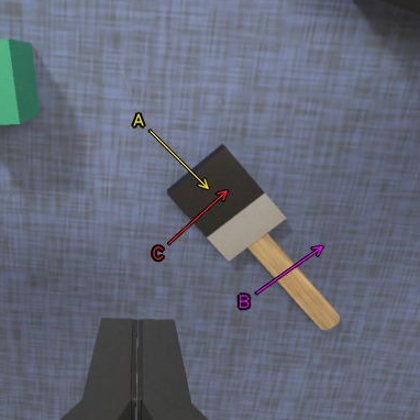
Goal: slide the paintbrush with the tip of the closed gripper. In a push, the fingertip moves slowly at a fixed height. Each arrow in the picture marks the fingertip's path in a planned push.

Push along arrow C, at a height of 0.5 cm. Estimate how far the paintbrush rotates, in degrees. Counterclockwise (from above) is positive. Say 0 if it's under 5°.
-25
